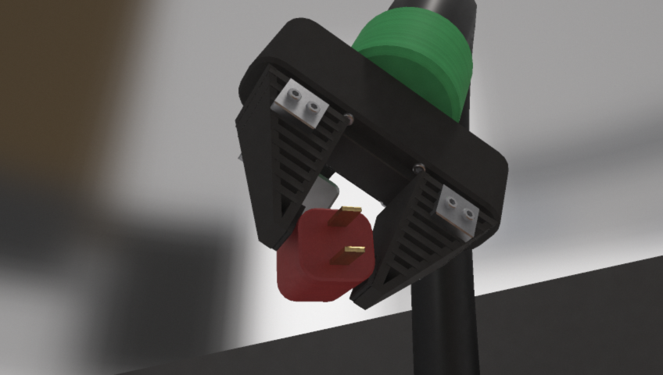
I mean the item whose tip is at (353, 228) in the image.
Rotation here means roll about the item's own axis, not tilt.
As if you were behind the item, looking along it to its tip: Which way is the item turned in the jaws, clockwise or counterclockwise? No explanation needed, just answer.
Clockwise
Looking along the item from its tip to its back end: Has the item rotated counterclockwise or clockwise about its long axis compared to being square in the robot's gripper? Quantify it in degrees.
Counterclockwise, 31°
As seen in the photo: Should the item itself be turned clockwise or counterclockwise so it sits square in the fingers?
Clockwise
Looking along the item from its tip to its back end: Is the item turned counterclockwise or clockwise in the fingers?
Counterclockwise
